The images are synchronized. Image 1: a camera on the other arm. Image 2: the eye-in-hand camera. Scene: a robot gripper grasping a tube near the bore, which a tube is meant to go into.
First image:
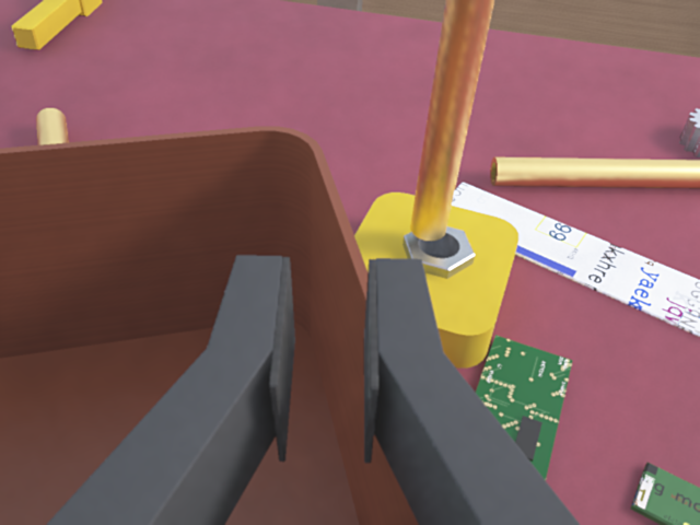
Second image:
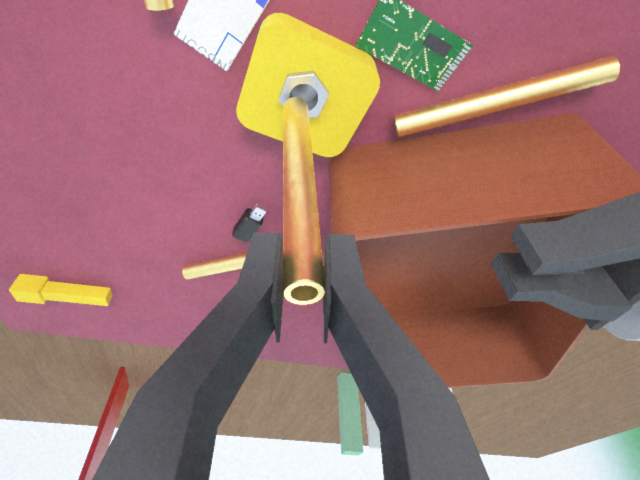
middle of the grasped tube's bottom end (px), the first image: (428,228)
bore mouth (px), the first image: (439,244)
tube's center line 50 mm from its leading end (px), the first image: (449,110)
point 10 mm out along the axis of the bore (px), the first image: (442,223)
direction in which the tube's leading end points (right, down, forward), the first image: [-0.05, 0.70, 0.72]
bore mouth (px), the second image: (303,98)
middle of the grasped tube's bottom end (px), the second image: (295,109)
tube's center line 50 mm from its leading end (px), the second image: (298,166)
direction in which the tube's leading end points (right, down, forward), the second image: [-0.06, -0.73, 0.68]
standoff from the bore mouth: 4.1 mm
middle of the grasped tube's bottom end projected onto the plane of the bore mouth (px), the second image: (295,105)
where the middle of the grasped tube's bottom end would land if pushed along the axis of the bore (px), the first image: (426,236)
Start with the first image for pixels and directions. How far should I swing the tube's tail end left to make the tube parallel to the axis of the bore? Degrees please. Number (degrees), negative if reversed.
1.0
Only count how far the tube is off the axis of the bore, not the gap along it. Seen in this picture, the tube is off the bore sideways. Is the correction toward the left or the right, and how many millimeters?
Toward the right, 4.9 mm
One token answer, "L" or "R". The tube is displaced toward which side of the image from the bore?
L
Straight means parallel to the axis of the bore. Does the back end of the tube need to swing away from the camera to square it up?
Yes
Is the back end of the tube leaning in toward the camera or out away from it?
toward
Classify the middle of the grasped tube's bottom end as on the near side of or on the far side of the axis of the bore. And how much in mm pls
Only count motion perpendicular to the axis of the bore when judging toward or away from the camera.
far side, 3.1 mm
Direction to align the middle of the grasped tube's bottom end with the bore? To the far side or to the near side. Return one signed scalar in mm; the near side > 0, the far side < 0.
3.1
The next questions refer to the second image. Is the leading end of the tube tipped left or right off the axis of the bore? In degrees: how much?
left, 3.1°
